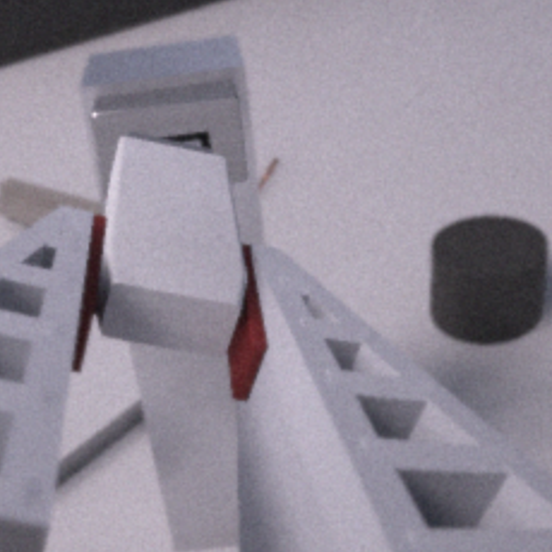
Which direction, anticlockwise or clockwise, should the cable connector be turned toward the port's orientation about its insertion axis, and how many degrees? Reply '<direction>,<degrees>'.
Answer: anticlockwise,21
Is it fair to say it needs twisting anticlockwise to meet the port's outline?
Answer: Yes
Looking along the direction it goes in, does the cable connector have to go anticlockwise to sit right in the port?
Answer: Yes
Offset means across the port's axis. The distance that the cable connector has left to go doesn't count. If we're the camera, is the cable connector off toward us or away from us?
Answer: toward us
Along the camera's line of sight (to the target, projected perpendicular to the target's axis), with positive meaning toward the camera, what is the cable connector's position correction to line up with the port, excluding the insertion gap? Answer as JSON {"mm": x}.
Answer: {"mm": -7.5}
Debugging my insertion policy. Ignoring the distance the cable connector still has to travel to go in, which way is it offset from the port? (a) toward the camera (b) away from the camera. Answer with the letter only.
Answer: a
